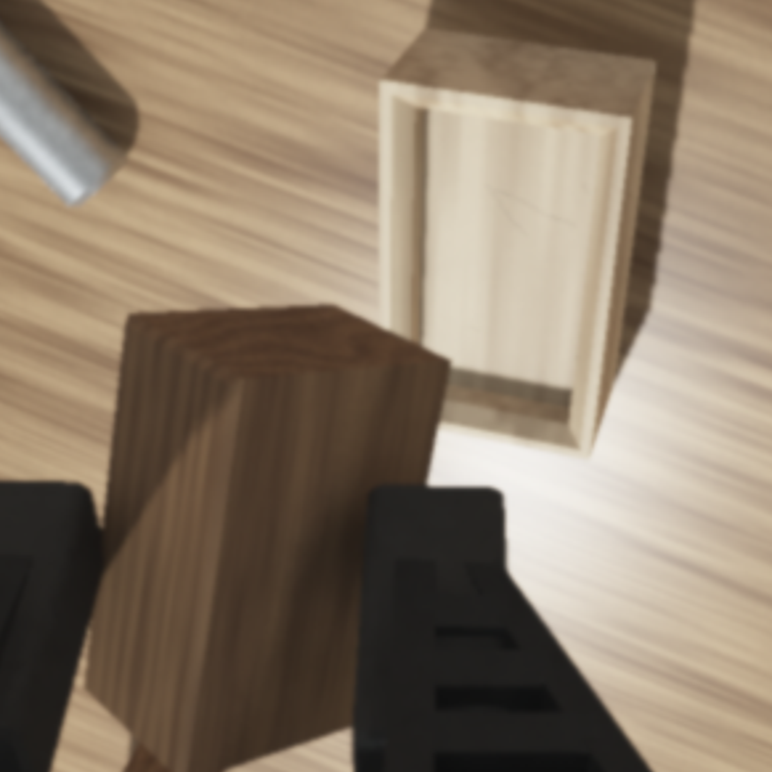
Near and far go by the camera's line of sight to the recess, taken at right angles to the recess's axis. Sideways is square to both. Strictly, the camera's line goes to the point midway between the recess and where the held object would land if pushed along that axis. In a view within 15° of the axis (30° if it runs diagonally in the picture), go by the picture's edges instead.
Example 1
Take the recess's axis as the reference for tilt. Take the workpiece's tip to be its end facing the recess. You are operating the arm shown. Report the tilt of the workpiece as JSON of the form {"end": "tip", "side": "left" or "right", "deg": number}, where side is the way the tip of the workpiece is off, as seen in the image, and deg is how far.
{"end": "tip", "side": "right", "deg": 37}

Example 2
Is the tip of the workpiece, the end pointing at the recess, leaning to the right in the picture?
Yes

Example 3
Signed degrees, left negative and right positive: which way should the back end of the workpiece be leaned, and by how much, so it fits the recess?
+37°

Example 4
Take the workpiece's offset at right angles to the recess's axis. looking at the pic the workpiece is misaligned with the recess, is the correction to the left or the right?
to the right

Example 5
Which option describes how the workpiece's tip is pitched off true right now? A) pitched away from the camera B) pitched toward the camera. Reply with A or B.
A

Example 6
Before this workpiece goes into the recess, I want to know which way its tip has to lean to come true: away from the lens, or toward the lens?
Toward the lens

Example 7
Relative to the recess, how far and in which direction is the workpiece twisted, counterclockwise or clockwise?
It's twisted 2° counterclockwise.

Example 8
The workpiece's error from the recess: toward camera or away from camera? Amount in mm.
Toward camera, 2.2 mm.

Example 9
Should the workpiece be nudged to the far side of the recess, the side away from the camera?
Yes

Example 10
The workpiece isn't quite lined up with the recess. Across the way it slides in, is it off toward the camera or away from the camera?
toward
